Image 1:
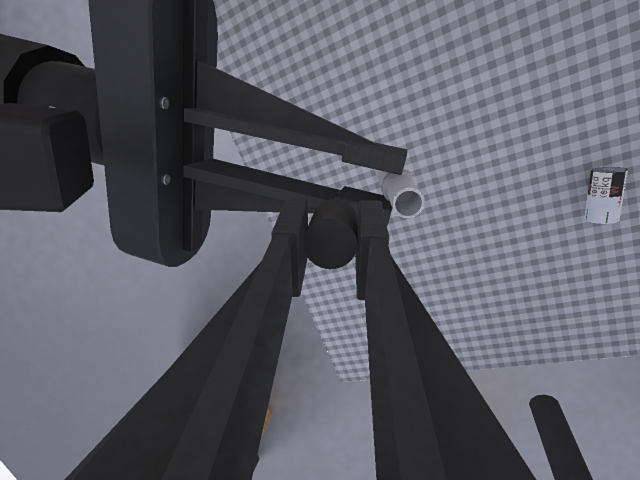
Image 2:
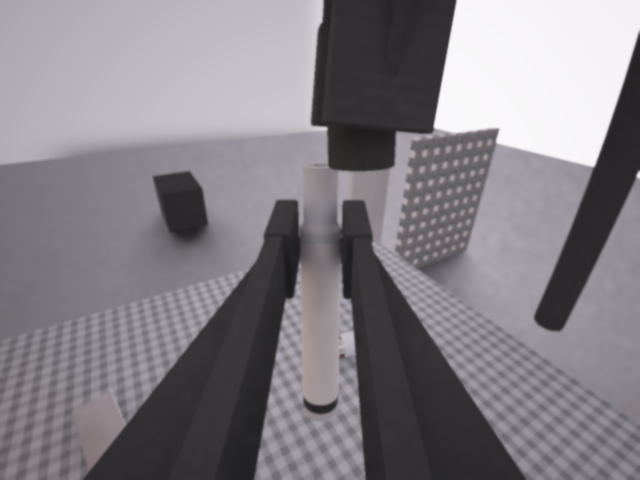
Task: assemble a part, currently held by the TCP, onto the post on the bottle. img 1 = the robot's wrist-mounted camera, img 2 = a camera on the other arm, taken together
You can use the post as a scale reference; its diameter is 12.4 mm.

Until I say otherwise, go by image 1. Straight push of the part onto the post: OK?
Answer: Not yet. Swing the part's rear end 3° further from the camera, pivoting on its leading end. Shift the part 29.1 mm to the right. Then guide it straight on.
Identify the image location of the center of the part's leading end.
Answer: [334, 220]
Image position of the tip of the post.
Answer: [408, 203]
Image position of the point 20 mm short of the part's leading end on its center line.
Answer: [330, 239]
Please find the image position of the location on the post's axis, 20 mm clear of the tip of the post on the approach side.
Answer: [418, 221]
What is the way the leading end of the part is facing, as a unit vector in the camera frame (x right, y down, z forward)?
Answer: [0.11, -0.36, 0.92]
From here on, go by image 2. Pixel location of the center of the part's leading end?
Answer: [361, 166]
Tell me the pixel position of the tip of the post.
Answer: [320, 165]
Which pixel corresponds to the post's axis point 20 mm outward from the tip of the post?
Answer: [320, 103]
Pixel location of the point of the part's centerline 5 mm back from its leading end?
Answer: [361, 147]
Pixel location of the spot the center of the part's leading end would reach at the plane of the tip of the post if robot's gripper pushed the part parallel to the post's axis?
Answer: [360, 174]
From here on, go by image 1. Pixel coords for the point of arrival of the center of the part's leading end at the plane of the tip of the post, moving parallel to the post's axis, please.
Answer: [335, 218]
